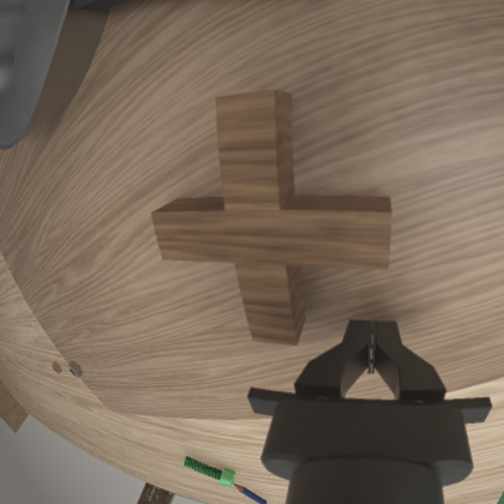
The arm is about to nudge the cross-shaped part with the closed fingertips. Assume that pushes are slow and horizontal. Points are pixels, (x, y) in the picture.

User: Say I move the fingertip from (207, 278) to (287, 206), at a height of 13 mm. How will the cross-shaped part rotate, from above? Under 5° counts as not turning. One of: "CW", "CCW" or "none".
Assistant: none
